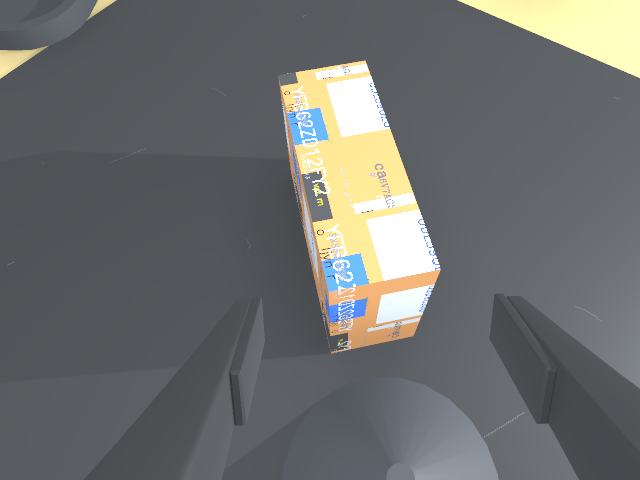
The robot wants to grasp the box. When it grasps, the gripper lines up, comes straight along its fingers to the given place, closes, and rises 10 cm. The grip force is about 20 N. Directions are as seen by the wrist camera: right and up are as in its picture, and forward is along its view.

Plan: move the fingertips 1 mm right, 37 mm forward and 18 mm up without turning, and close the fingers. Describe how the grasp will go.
It's held firmly, and lifts cleanly.

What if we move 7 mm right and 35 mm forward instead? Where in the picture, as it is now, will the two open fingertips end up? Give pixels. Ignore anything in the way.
(300, 300) and (475, 298)

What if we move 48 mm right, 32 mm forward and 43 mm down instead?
(436, 446) and (615, 445)
